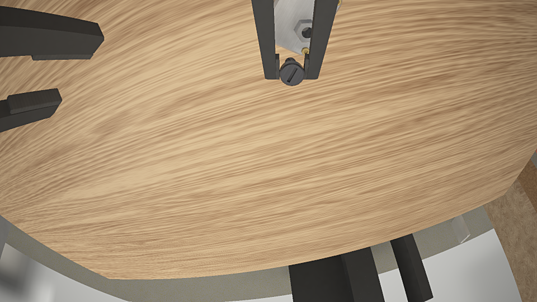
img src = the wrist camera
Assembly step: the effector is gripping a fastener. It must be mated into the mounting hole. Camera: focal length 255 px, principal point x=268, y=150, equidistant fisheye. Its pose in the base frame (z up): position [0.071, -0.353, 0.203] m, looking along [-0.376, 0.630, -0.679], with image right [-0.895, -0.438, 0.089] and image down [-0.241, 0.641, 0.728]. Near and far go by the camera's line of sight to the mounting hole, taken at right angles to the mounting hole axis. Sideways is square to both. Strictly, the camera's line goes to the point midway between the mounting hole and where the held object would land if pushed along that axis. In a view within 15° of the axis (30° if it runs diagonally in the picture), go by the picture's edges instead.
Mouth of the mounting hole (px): x=307, y=32
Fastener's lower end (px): x=290, y=62
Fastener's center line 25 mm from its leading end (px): x=292, y=74
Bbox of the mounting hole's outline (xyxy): [301, 27, 313, 38]
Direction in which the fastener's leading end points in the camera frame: [0.04, -0.60, 0.80]
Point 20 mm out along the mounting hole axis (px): x=314, y=44
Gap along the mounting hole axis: 2.6 mm
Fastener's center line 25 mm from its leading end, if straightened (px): x=296, y=80
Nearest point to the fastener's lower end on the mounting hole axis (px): x=308, y=34
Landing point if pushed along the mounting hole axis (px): x=289, y=60

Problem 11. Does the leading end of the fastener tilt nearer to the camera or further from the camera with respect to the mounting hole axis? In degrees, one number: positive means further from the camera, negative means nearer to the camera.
+12

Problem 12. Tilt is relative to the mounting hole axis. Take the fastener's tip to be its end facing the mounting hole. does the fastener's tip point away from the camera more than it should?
yes

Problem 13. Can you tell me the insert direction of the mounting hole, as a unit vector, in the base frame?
[0.00, 0.00, -1.00]

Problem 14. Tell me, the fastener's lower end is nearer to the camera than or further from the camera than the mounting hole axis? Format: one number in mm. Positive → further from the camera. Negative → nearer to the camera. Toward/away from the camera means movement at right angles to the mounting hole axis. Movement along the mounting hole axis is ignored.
+14.3

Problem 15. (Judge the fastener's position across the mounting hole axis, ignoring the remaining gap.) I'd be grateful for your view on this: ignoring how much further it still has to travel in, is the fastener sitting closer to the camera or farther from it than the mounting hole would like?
farther

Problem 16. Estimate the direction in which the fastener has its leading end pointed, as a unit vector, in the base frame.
[-0.19, 0.10, -0.98]

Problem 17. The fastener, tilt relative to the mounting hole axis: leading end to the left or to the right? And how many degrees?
Right, 2°

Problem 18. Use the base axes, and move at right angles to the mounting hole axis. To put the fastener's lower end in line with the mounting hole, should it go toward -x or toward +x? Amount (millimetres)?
-x, 0.6 mm
